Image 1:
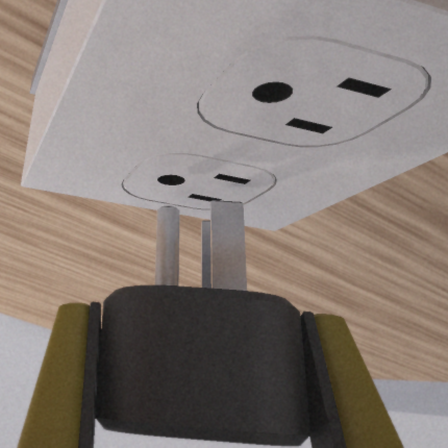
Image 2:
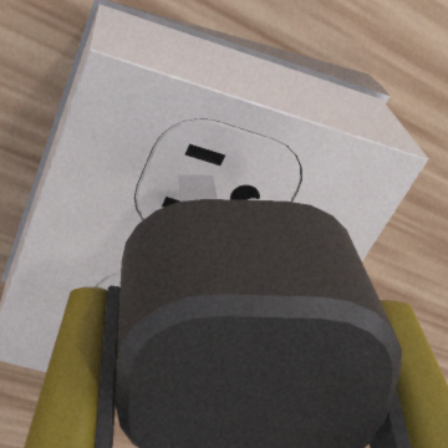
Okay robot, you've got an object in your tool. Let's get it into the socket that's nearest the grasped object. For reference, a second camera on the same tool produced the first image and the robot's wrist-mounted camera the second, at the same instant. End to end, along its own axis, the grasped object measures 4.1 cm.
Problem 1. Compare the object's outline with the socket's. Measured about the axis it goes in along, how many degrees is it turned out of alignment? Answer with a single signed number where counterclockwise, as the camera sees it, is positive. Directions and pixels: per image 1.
+18 degrees
